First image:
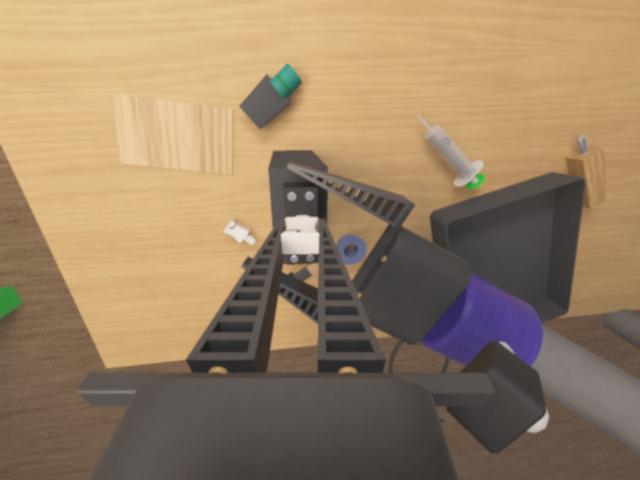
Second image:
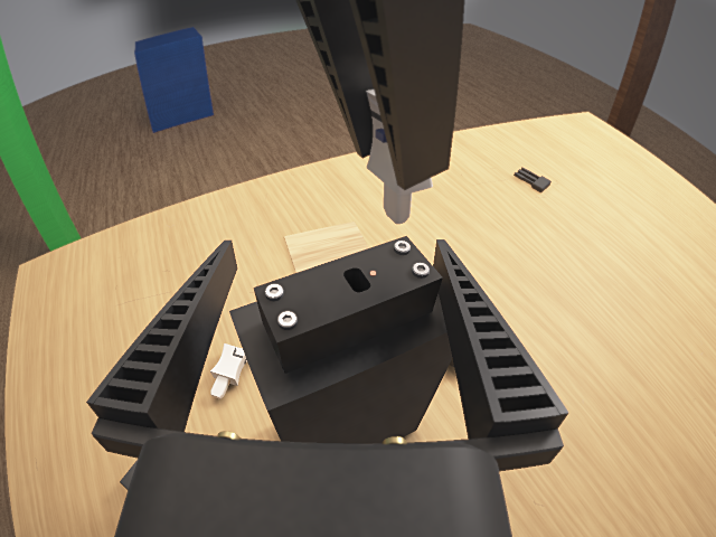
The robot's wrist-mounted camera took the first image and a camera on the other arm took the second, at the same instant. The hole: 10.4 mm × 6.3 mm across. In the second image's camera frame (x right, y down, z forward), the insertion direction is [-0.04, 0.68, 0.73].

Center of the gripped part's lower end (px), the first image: [302, 218]
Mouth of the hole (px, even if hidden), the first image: [301, 224]
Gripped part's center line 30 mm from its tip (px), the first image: [300, 237]
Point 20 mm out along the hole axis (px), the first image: [303, 235]
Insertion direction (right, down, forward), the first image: [-0.13, -0.40, 0.91]
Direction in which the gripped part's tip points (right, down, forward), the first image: [-0.03, -0.41, 0.91]
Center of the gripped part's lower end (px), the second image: [396, 217]
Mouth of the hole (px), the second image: [356, 279]
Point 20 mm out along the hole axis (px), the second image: [359, 233]
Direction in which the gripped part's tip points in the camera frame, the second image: [0.01, 0.74, 0.67]
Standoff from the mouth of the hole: 21.5 mm
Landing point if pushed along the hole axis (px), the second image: [389, 267]
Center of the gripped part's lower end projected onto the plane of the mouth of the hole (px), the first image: [300, 208]
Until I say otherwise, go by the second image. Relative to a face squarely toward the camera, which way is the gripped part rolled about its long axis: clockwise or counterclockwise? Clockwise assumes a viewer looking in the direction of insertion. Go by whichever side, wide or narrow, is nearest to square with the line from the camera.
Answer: Counterclockwise
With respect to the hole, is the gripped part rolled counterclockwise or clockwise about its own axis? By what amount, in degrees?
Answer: 0°
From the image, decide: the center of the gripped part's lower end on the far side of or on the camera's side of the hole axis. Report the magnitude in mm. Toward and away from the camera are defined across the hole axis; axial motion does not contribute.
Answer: Far side, 7.0 mm
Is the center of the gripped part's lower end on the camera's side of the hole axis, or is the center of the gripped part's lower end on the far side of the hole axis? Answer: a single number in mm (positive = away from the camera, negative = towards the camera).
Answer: 7.0
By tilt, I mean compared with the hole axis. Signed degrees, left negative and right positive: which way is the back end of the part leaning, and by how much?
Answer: -3°
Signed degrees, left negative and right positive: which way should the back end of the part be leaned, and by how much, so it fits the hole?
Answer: +3°
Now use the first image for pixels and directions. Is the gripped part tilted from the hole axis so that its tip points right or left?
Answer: Right
